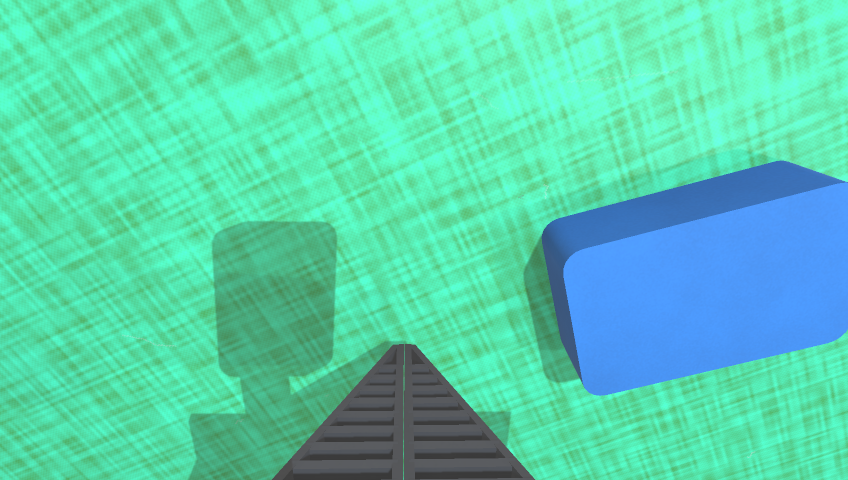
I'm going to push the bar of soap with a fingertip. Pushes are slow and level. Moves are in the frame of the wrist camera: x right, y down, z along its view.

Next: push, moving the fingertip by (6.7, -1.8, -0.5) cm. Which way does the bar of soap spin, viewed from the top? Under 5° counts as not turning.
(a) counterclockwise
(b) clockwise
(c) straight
c
